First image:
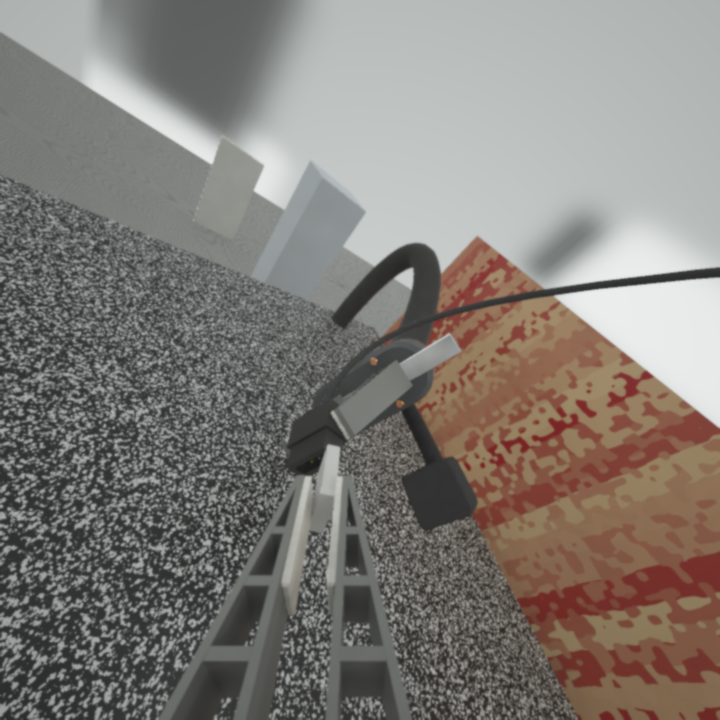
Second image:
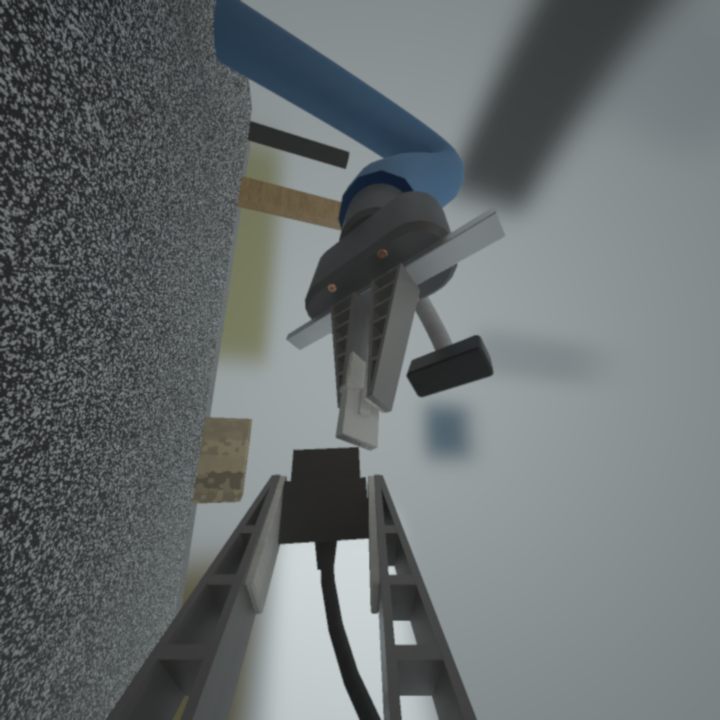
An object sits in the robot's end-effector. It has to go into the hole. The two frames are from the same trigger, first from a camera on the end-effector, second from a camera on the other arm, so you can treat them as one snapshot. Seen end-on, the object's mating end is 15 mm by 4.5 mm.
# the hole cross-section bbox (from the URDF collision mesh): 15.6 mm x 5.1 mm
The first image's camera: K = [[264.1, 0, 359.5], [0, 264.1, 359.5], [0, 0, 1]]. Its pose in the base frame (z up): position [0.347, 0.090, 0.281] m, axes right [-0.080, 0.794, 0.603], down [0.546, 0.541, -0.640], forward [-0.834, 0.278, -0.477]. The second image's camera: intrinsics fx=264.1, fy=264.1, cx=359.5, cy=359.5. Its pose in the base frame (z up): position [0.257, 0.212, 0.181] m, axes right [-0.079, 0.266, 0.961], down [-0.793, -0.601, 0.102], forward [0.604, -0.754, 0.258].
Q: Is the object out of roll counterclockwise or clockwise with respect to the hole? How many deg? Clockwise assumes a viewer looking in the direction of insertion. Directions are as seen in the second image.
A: Counterclockwise, 33.8 degrees

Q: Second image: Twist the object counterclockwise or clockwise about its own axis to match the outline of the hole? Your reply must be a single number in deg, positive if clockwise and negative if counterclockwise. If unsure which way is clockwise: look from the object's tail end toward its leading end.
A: 33.8

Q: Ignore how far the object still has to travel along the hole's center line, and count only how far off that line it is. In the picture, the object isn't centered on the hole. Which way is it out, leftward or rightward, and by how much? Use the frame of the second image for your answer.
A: Rightward, 9.8 mm

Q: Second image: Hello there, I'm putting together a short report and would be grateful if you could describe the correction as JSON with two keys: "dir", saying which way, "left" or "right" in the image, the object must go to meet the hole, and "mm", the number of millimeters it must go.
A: {"dir": "left", "mm": 9.8}

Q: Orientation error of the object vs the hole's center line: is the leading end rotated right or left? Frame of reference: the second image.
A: Left

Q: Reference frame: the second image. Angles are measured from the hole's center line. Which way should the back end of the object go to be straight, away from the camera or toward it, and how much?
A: Toward the camera, 7.2 degrees.

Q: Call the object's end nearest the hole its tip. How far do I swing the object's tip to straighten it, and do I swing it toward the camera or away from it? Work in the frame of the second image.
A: 7.2°, away from the camera

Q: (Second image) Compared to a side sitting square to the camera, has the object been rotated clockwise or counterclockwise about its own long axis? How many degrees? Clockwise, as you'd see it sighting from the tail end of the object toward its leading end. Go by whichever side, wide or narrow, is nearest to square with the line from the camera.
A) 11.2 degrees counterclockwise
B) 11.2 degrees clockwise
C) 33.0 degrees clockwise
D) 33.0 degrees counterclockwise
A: D

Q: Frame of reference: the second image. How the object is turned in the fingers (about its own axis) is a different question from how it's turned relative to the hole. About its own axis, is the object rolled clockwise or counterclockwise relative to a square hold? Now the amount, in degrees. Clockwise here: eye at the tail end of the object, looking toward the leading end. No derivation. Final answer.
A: Clockwise, 16.6 degrees

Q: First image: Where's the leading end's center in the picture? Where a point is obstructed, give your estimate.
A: [328, 460]

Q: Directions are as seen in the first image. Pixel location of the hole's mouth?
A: [313, 464]

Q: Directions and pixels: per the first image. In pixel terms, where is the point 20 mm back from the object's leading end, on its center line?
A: [321, 513]

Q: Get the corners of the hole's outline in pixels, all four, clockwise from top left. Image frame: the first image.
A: [294, 468], [323, 453], [332, 460], [303, 474]

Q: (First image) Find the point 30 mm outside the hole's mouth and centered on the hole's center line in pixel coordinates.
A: [295, 556]

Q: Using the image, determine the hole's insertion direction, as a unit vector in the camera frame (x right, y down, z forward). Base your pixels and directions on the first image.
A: [0.02, -0.57, 0.82]

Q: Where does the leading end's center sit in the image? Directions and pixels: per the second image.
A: [356, 443]

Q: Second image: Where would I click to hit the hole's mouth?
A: [327, 452]

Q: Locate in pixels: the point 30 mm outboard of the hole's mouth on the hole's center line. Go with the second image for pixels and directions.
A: [328, 373]

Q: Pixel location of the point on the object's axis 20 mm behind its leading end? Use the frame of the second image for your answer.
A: [361, 393]

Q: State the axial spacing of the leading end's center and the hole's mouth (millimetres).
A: 3.0 mm

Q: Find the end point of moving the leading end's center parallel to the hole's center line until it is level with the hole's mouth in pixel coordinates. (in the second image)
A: [357, 452]

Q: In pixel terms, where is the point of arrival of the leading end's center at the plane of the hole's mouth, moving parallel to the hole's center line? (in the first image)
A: [329, 453]
